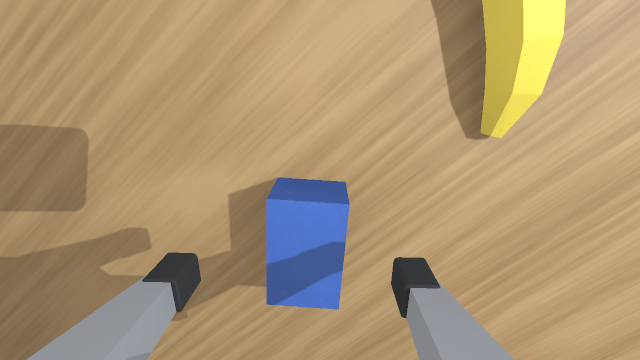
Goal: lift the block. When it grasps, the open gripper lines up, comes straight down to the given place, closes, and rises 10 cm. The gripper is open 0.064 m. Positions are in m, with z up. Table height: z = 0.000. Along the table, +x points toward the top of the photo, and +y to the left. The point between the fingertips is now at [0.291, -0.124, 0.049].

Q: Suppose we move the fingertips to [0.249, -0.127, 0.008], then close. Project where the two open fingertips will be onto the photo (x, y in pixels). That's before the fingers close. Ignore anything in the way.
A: [249, 287] and [372, 290]

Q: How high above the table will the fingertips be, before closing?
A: 0.008 m

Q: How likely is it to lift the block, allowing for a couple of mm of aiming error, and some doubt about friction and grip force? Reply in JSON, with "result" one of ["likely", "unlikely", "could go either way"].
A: {"result": "unlikely"}
